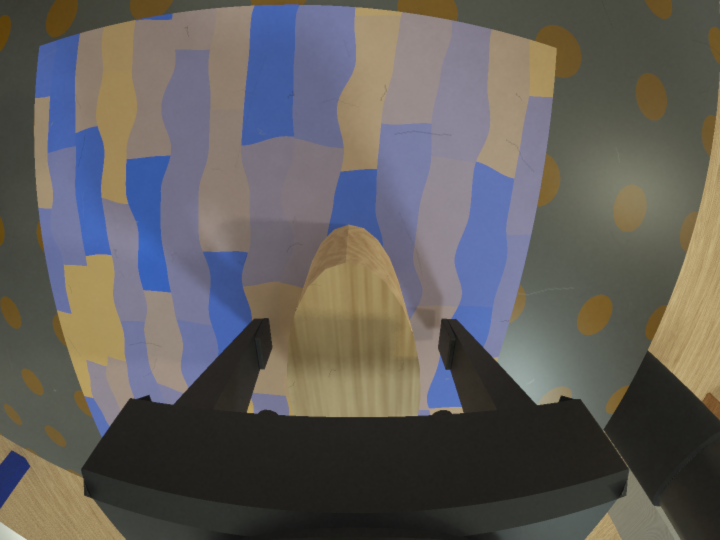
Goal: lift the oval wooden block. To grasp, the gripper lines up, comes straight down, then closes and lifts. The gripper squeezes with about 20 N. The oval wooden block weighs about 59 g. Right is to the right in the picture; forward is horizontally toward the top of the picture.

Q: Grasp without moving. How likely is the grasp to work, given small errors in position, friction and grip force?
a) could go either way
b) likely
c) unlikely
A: b
